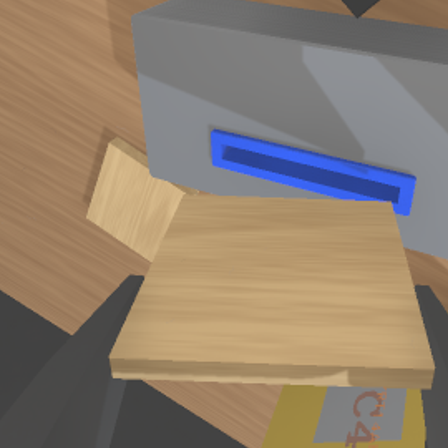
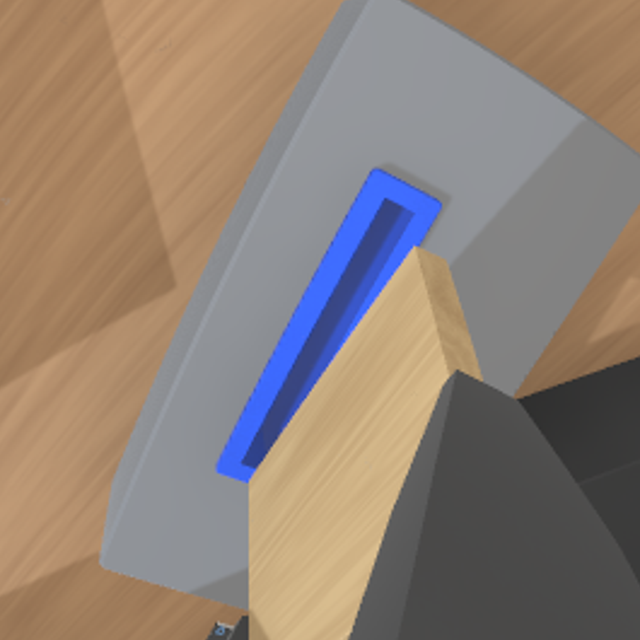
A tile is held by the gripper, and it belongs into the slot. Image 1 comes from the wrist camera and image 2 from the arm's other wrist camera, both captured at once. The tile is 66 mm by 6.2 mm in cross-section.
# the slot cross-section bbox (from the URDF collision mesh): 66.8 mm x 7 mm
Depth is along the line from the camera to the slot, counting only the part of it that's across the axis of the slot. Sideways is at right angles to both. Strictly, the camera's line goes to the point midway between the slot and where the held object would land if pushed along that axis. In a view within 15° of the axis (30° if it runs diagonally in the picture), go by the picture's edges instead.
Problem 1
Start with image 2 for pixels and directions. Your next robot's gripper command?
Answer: Tilt the tile's rear end 9° to the right and 15° toward the viewer, pivoting on its leading end. Then push it straight in.
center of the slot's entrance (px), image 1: [305, 172]
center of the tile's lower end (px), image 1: [287, 205]
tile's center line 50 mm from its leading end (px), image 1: [273, 356]
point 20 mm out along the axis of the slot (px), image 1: [284, 209]
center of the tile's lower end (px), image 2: [334, 382]
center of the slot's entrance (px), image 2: [321, 344]
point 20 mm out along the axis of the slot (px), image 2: [336, 386]
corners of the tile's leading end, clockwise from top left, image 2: [414, 244], [446, 259], [275, 487], [249, 479]
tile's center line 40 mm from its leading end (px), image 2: [351, 564]
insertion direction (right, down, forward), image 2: [-0.14, -0.59, 0.80]
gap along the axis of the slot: 18.1 mm
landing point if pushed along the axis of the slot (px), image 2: [321, 344]
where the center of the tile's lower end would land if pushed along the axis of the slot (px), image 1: [305, 172]
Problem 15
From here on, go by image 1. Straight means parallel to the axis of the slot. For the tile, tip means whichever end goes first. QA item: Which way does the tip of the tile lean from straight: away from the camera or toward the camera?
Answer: The tip leans 10° away from the camera.
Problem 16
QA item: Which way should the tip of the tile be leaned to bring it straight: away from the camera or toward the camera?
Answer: The tip should be leaned 10° toward the camera.
